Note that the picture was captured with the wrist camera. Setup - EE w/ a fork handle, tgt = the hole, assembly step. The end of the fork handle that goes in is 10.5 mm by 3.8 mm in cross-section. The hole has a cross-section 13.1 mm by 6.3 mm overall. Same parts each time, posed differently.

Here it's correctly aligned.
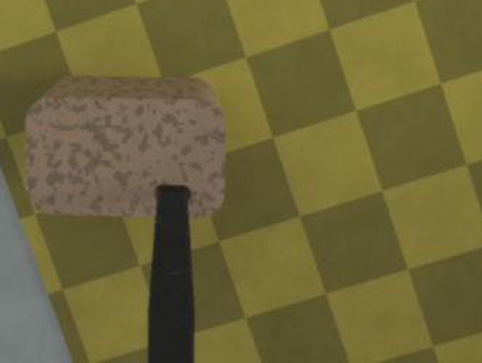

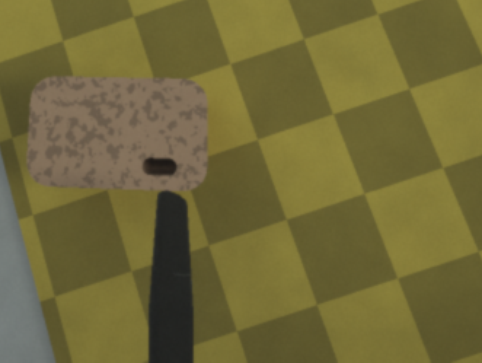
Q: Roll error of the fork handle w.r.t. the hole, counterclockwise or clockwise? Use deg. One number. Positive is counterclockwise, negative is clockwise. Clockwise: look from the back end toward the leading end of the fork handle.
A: -21
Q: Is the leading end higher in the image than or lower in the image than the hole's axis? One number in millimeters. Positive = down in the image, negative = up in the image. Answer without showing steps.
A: 7.5

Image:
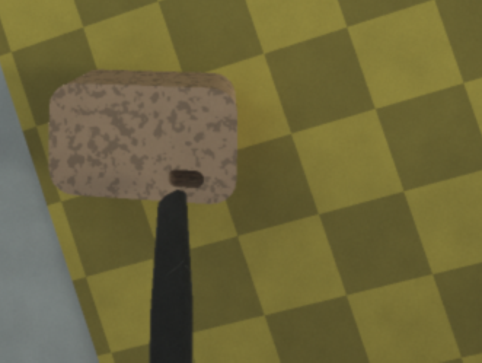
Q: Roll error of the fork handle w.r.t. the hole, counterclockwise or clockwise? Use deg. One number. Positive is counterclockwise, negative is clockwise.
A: 29
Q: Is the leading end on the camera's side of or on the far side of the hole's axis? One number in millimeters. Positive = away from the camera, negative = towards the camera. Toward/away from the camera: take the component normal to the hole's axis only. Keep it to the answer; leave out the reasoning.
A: 3.5

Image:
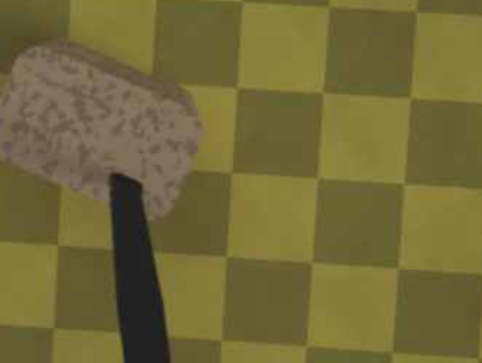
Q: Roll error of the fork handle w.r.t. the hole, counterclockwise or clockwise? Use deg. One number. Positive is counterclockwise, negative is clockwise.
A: 22
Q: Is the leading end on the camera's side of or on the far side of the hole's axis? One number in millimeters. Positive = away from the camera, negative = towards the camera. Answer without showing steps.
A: 0.3

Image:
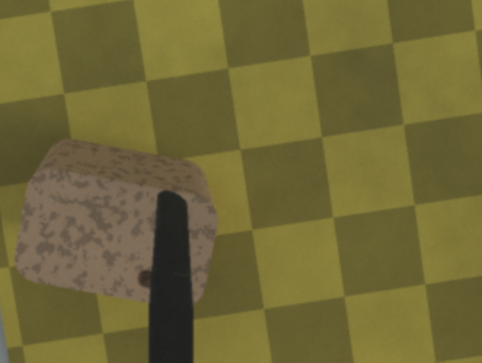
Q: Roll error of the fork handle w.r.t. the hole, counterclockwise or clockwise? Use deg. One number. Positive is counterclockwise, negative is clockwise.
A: -10
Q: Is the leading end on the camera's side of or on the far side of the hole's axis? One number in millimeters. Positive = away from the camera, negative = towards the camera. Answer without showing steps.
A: -32.9

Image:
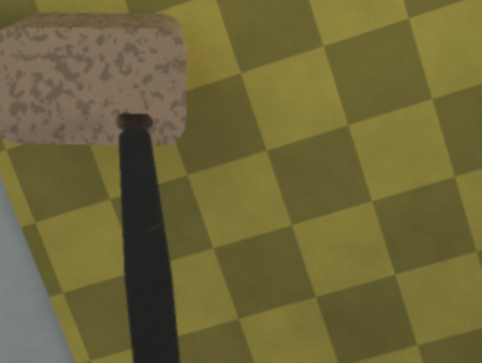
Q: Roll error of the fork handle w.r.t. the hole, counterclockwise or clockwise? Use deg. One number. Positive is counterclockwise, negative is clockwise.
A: 0
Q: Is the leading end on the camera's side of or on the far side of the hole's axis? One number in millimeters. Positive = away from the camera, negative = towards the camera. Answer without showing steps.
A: -0.3

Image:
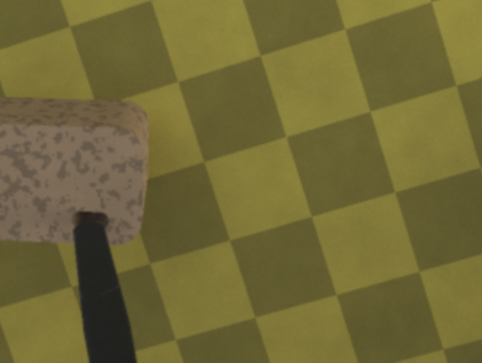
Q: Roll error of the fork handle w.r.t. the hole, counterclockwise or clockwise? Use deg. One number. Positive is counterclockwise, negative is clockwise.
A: 1
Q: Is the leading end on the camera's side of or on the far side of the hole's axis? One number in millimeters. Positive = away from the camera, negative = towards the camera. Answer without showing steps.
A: 0.0

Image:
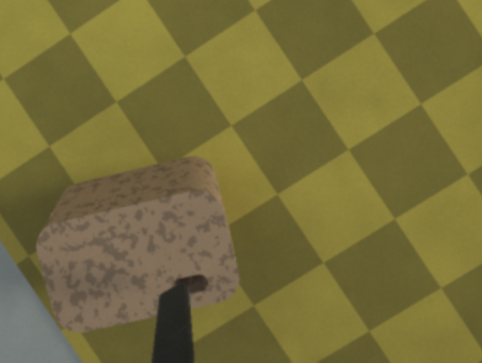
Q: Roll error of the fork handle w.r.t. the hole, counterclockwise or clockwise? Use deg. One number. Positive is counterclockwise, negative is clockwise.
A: 12
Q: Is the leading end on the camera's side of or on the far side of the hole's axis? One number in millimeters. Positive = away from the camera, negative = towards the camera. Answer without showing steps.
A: -4.5
